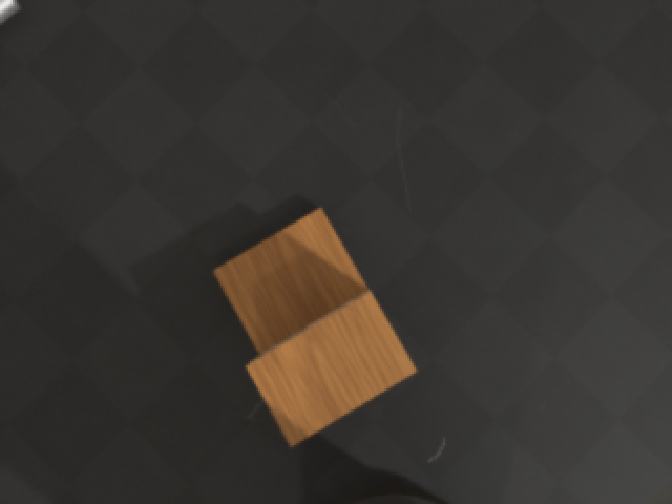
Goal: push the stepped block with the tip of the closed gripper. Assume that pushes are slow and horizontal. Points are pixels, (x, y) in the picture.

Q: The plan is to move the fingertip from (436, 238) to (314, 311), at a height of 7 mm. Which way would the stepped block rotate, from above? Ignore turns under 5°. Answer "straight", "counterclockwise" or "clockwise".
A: counterclockwise

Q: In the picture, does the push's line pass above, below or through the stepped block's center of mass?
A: Above it

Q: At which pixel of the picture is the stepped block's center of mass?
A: (324, 344)
